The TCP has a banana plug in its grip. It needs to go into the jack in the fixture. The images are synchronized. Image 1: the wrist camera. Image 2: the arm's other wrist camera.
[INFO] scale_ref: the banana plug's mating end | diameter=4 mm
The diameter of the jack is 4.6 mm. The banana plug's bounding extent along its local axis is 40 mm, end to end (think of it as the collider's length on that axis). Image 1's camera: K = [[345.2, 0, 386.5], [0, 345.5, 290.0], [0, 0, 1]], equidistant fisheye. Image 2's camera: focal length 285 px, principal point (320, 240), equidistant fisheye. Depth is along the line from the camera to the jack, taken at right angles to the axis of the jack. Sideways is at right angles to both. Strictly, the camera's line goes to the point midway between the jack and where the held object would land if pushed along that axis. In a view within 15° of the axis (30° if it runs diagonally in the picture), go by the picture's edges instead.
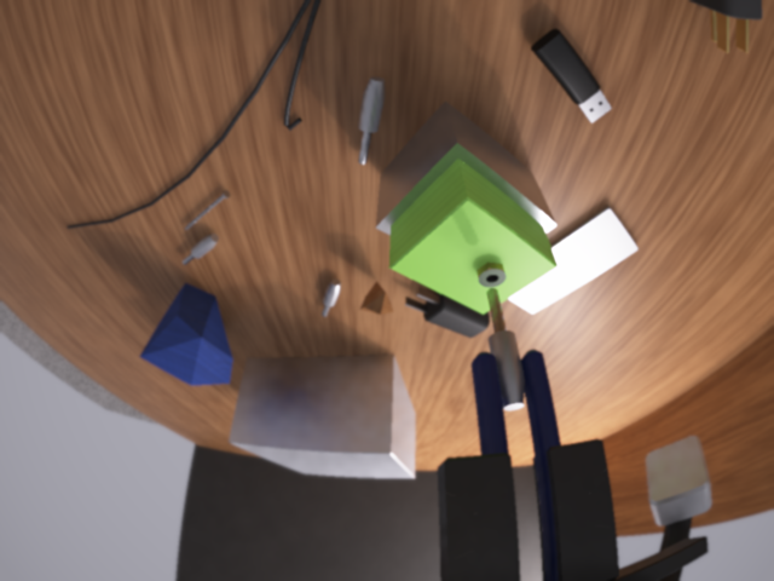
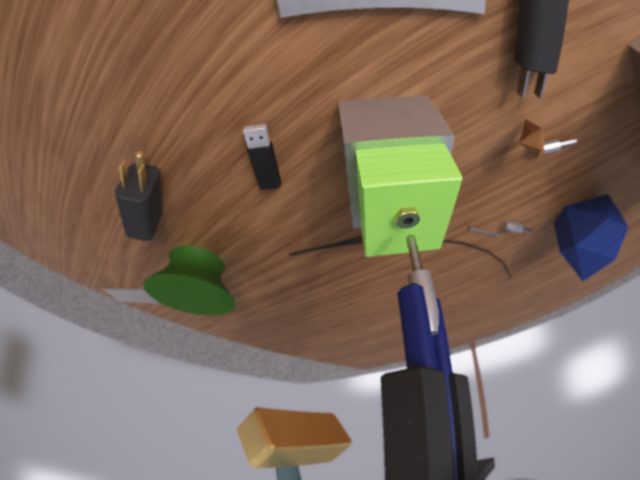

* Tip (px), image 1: (491, 290)
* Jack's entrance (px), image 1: (492, 278)
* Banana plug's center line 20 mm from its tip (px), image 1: (502, 343)
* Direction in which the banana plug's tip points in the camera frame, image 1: [0.00, -0.80, 0.60]
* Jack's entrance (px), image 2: (408, 221)
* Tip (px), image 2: (410, 236)
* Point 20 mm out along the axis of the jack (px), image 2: (418, 263)
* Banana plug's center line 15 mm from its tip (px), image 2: (417, 268)
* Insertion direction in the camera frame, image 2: [-0.02, -0.81, 0.58]
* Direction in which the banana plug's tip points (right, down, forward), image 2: [0.00, -0.80, 0.60]
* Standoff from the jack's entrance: 0.0063 m
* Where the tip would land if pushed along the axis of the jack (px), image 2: (407, 224)
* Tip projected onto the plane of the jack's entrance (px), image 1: (489, 275)

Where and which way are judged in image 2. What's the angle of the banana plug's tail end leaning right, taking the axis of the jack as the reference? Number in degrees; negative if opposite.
-1

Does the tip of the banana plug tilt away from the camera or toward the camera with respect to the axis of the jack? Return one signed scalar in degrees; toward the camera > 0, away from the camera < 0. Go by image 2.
-2

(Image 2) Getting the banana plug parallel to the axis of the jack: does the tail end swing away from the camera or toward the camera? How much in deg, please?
2 deg away

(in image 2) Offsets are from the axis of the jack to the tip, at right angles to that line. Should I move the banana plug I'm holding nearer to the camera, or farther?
I should move it nearer.
